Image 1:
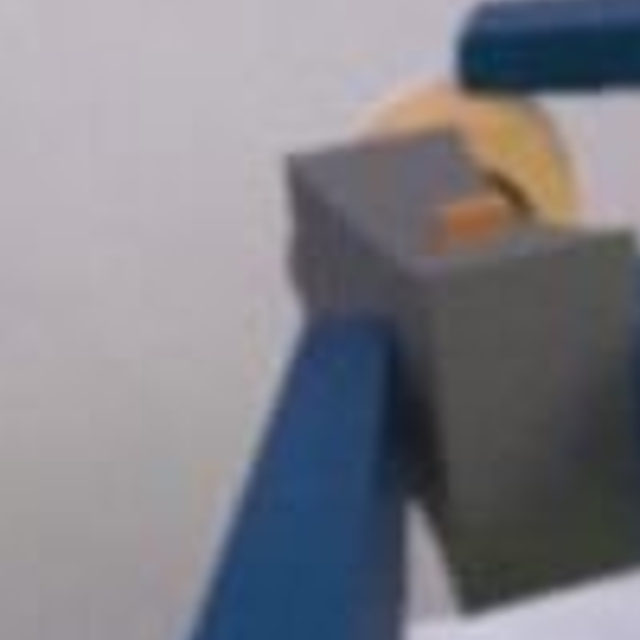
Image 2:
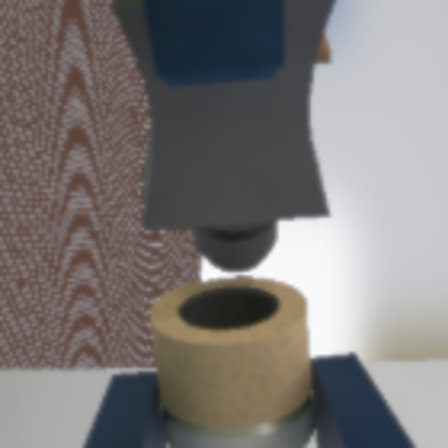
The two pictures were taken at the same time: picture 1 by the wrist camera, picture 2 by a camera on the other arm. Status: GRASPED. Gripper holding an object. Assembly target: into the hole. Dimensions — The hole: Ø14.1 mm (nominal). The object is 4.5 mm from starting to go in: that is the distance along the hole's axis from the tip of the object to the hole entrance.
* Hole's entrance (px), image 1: [461, 239]
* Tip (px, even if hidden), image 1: [343, 245]
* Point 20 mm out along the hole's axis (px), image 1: [463, 317]
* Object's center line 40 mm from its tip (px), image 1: [503, 388]
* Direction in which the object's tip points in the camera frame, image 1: [-0.36, -0.21, 0.91]
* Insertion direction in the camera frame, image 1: [0.00, -0.28, 0.96]
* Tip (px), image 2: [236, 251]
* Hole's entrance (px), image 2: [228, 307]
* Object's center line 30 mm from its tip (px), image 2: [228, 93]
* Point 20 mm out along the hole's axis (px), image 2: [217, 181]
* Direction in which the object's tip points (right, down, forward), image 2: [0.05, 0.71, 0.70]
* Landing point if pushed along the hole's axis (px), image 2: [238, 277]
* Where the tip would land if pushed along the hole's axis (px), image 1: [345, 230]
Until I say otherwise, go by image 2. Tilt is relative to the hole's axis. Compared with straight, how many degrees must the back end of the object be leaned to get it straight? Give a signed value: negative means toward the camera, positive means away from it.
+21°
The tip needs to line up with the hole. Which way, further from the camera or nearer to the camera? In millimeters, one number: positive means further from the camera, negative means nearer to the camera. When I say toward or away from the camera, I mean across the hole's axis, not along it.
-11.3
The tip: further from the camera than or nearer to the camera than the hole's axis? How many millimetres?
Further, 11.3 mm
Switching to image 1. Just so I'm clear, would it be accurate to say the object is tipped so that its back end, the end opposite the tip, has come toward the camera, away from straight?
Yes
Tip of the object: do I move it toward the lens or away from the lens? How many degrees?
Toward the lens, 5°
